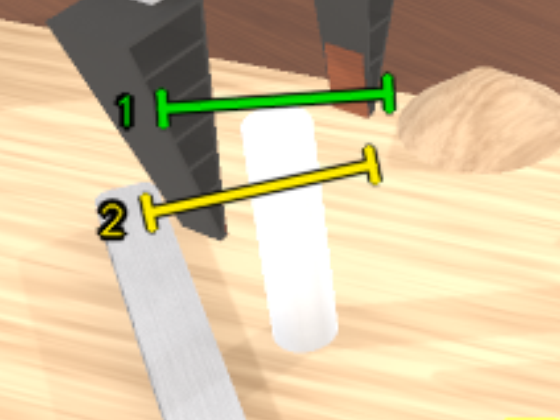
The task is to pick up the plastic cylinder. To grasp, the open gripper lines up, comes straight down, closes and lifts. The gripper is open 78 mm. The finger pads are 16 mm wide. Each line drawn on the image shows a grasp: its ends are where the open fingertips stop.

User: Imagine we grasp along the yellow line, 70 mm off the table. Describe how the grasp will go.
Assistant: It's held firmly, and lifts cleanly.
